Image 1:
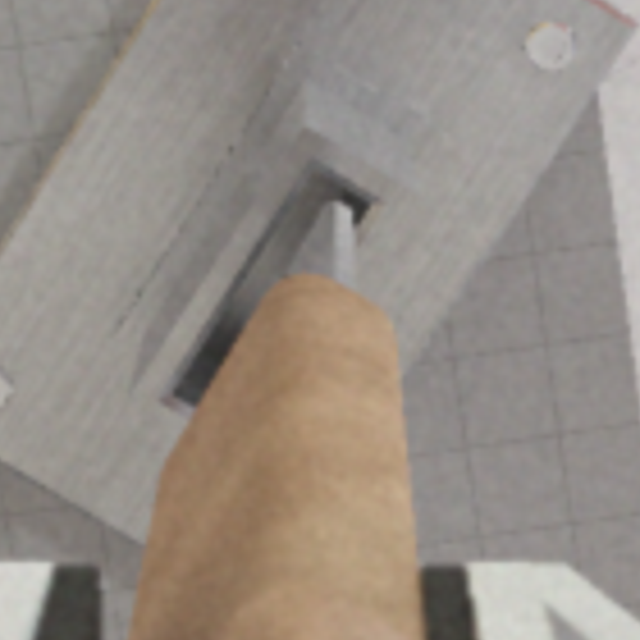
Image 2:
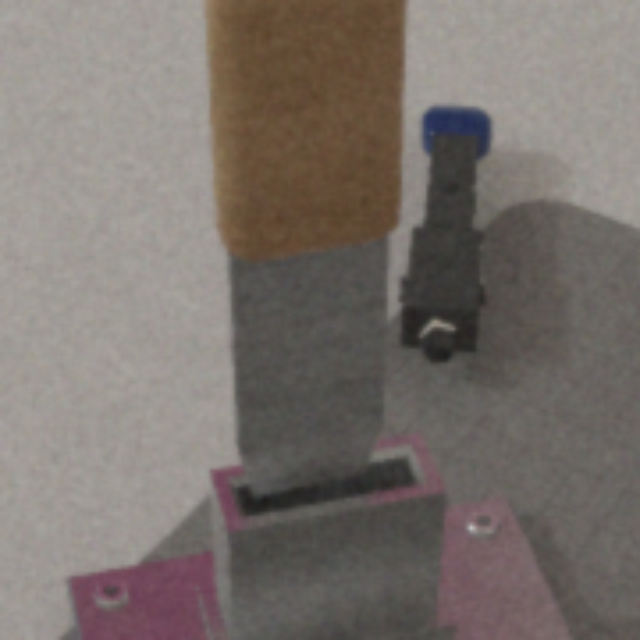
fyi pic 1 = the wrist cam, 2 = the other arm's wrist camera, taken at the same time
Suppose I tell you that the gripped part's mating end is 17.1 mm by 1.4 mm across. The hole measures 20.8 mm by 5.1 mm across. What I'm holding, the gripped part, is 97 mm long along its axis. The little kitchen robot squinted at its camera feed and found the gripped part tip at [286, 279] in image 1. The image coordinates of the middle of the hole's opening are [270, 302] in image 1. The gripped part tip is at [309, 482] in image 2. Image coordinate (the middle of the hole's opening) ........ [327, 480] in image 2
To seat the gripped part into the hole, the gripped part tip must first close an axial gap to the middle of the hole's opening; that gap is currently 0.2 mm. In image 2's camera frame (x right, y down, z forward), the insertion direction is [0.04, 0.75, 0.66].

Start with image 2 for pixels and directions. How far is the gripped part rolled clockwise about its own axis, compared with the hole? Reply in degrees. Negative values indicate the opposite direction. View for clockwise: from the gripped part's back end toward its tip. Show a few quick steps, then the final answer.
Across its tip, its midline runs from [252, 494] to [365, 471]
Matched to the hole, that would run from [252, 493] to [365, 472]
So it's rolled about 2° anticlockwise
Answer: -2

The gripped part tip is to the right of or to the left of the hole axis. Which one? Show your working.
Tip at [309, 482], hole at [327, 480]
Gap along the axis ≈ 0.2 mm
Pushed straight in, it lands at [309, 483]
Its miss has a component of 18.0 px to the left
Scale that way ≈ 8.6 px/mm
Offset = 18.0 / 8.6 = 2.1 mm
Answer: Left

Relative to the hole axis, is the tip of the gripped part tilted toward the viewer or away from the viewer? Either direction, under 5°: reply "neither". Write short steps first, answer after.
If it were straight, the gripped part would be seen about 45° from end-on
It's seen about 45° from end-on
Its back end leans 45 - 45 = 0°
Answer: neither

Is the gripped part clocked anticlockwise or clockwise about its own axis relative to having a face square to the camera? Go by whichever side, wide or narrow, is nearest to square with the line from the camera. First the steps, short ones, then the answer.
Across its tip, its midline runs from [252, 494] to [365, 471]
Square to the camera, that would run from [250, 483] to [367, 482]
So it's rolled about 16° anticlockwise
Answer: Anticlockwise
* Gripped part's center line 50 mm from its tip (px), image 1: [273, 474]
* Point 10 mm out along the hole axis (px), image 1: [268, 335]
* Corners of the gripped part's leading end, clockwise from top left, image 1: [327, 201], [335, 206], [245, 357], [237, 352]
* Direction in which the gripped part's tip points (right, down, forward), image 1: [0.00, -0.17, 0.99]
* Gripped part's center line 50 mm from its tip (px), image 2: [307, 115]
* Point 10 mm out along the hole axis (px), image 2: [327, 417]
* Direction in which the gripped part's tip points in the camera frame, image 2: [0.04, 0.75, 0.66]
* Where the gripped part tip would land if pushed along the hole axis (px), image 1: [286, 279]

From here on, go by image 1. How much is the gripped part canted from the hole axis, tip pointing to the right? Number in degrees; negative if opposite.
0
